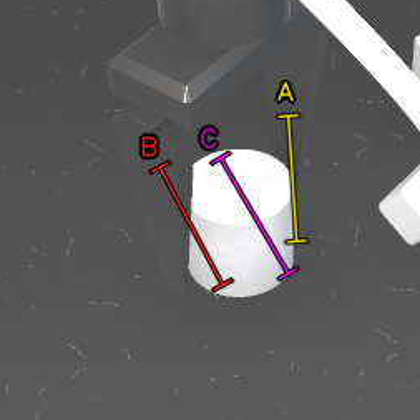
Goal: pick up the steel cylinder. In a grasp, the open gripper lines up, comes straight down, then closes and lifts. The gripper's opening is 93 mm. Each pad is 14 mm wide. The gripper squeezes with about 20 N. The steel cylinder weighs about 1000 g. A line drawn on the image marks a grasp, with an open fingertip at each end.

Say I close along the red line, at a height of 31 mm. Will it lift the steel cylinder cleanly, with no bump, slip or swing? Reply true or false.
false
